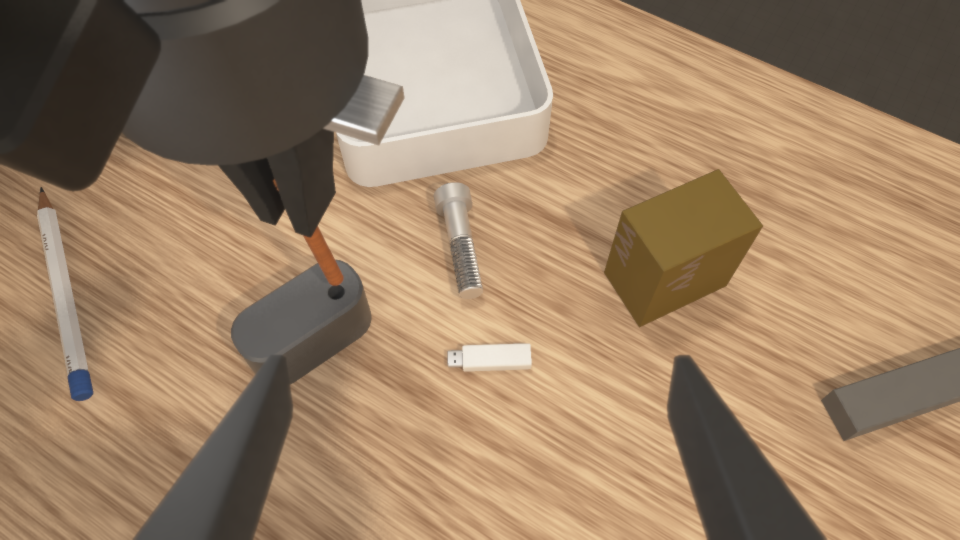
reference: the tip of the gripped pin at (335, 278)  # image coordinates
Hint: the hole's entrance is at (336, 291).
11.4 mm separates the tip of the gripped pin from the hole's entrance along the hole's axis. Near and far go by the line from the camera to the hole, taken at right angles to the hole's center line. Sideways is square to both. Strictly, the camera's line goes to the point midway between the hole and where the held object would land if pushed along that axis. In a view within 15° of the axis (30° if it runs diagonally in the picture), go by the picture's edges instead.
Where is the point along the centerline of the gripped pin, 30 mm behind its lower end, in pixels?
(315, 241)
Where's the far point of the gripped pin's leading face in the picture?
(333, 272)
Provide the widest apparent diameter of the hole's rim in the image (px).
17 px
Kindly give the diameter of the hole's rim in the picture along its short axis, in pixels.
15 px
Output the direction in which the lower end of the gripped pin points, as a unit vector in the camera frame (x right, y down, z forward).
[0.10, 0.50, 0.86]
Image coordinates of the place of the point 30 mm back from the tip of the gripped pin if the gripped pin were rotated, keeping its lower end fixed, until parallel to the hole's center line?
(322, 243)
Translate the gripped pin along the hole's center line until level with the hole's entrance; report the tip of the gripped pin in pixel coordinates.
(340, 290)
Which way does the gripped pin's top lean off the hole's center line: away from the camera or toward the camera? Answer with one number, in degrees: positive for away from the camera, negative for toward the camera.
4
